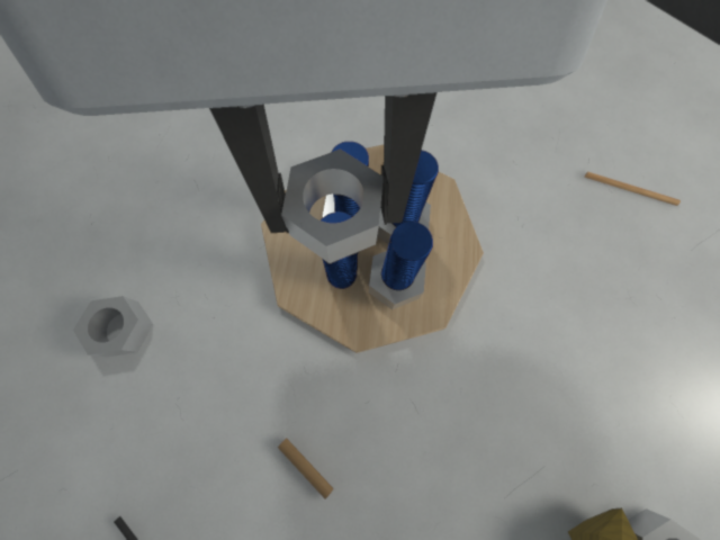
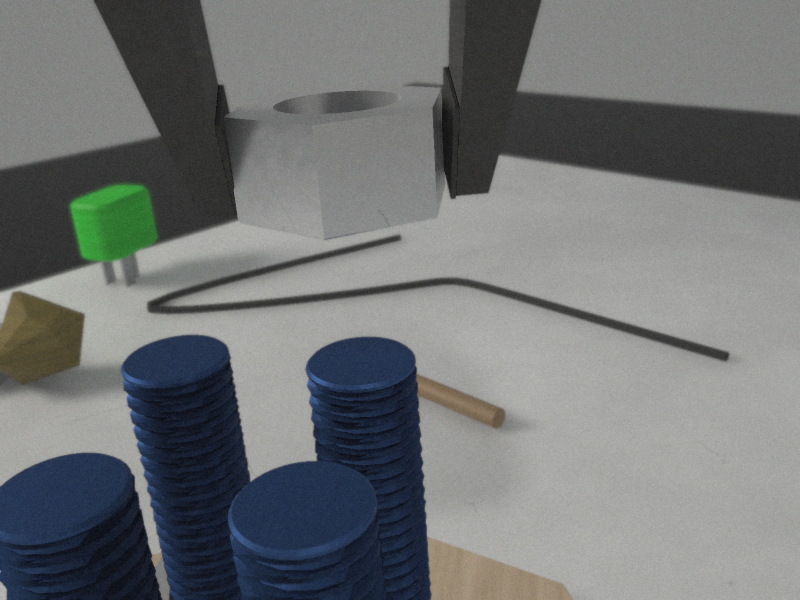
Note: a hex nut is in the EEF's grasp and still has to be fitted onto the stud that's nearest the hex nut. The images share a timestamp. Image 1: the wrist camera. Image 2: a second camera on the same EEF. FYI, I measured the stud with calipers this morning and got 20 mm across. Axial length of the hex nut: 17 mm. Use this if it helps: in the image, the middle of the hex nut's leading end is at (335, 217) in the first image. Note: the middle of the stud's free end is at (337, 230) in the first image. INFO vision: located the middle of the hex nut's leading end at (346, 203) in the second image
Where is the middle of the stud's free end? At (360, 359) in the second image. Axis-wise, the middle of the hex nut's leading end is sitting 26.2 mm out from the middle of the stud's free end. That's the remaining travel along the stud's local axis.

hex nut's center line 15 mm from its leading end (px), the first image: (333, 198)
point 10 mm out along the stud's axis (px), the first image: (336, 220)
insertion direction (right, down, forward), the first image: [-0.02, 0.30, 0.95]
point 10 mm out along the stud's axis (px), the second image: (355, 307)
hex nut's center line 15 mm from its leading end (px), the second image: (338, 114)
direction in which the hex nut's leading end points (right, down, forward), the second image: [0.07, 0.92, 0.40]
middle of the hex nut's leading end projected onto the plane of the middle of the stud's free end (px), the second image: (359, 342)
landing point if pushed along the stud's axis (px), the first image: (338, 243)
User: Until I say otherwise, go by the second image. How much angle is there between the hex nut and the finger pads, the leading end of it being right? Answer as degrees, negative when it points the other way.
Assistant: 0.0
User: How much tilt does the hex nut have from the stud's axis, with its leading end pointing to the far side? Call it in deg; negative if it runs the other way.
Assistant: 0.2
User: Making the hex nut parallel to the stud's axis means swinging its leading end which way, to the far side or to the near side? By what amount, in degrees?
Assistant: near side, 0.2 degrees
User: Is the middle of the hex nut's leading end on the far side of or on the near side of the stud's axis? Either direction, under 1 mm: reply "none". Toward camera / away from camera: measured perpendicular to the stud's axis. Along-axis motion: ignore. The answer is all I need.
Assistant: far side
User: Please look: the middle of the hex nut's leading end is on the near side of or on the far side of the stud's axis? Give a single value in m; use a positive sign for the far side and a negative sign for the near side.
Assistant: 0.0065
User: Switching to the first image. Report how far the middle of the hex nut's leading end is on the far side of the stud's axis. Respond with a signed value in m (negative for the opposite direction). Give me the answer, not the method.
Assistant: -0.0065
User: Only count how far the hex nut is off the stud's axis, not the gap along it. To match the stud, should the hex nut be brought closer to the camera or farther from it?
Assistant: Farther
